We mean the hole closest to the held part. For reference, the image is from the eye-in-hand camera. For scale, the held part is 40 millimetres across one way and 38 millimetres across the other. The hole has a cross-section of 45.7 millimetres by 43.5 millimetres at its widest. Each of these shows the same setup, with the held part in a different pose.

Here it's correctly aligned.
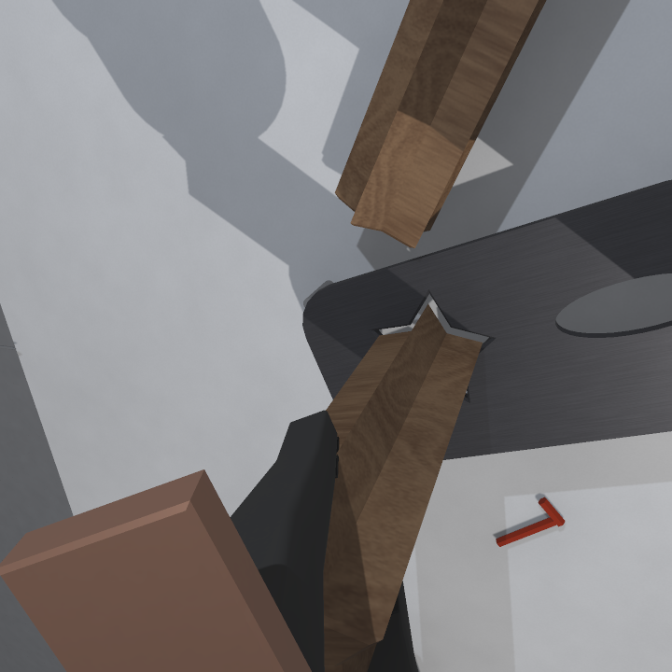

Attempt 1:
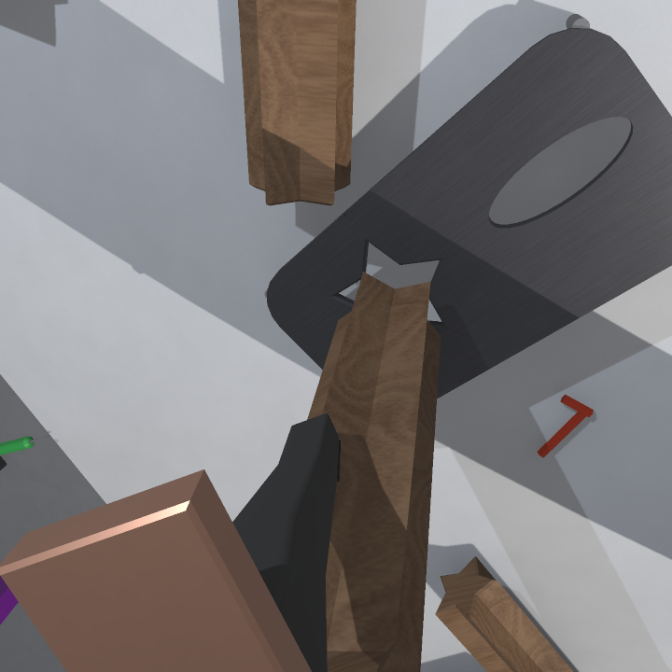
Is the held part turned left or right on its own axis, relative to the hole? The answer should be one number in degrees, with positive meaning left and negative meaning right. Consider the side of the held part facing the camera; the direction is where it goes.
4.6

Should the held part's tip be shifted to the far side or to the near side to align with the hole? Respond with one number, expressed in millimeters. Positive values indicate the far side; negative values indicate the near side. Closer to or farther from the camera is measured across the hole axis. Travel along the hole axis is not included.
-1

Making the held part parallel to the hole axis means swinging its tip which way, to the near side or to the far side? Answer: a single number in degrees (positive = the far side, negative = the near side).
3.0
